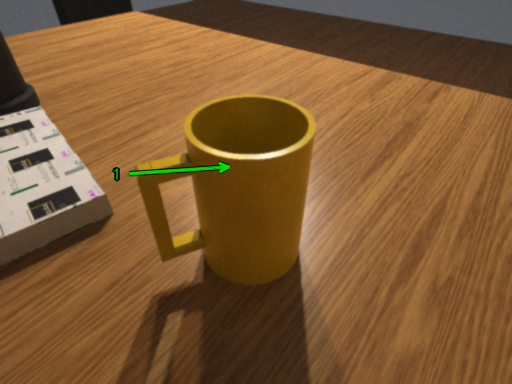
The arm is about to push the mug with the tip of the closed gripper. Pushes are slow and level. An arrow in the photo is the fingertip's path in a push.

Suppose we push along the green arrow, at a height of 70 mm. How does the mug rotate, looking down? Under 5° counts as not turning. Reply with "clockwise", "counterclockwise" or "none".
none
